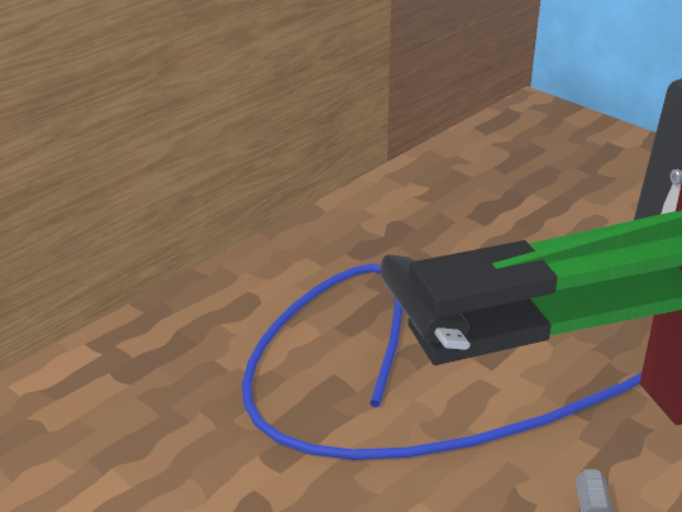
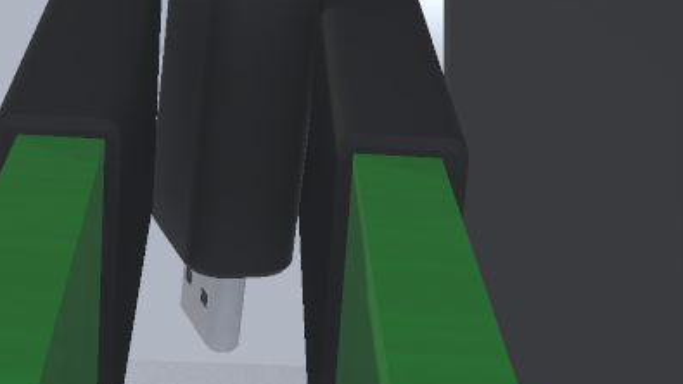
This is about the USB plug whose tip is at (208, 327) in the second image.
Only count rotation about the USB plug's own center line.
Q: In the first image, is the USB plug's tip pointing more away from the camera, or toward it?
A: toward

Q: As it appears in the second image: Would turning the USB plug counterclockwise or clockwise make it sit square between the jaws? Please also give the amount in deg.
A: 20° clockwise

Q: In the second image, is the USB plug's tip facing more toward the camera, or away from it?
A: away

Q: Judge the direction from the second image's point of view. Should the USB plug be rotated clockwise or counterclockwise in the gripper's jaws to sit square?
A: clockwise

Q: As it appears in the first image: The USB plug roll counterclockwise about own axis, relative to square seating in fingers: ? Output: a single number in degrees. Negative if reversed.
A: -20

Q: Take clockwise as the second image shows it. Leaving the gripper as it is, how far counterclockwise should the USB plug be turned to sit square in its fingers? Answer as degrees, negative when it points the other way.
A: -20
